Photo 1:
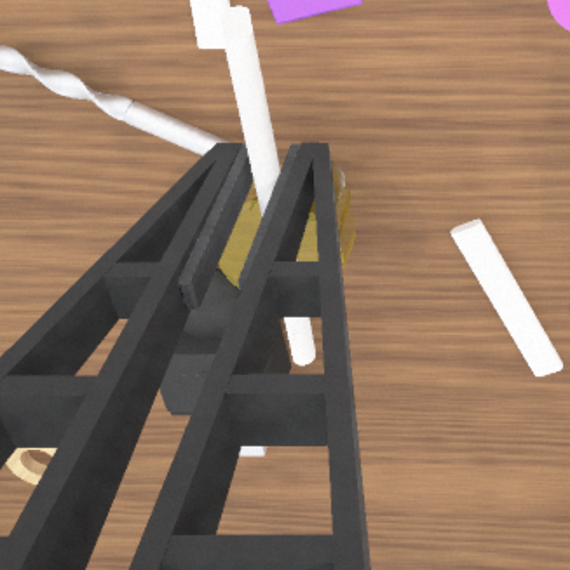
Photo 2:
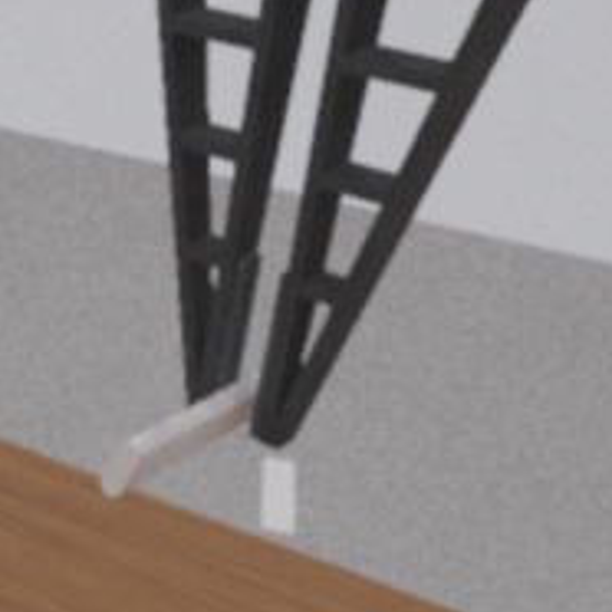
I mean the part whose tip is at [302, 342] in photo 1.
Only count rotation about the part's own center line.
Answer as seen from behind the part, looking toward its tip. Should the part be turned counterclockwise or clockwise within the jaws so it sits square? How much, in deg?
19° clockwise
